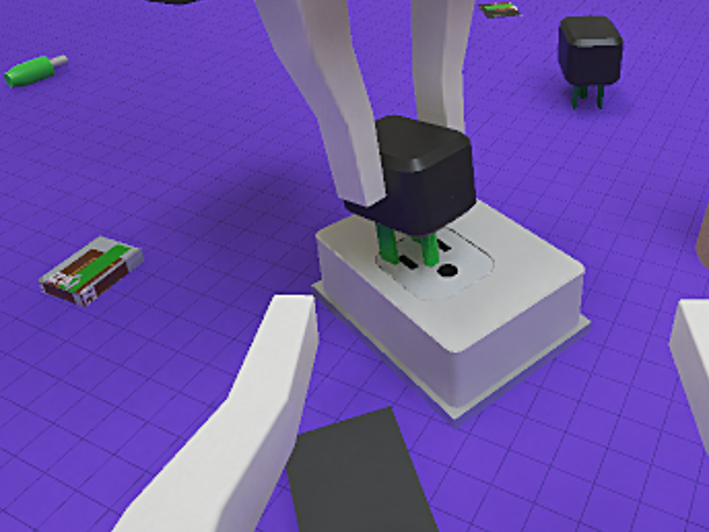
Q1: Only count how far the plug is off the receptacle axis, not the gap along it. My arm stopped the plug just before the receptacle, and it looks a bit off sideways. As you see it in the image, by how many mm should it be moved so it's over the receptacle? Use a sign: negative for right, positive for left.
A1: -5.1 mm
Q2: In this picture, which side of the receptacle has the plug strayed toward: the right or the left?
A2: It has strayed toward the left.
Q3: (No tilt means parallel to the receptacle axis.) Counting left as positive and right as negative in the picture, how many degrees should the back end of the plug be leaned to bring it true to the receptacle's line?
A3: -4°
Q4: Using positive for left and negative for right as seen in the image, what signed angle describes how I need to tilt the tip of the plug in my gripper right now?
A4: 4°
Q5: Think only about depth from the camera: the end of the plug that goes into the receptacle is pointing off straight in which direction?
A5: Toward the camera
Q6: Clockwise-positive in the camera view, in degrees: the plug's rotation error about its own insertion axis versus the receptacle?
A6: -8°
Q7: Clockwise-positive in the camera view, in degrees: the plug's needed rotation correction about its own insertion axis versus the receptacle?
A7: 8°
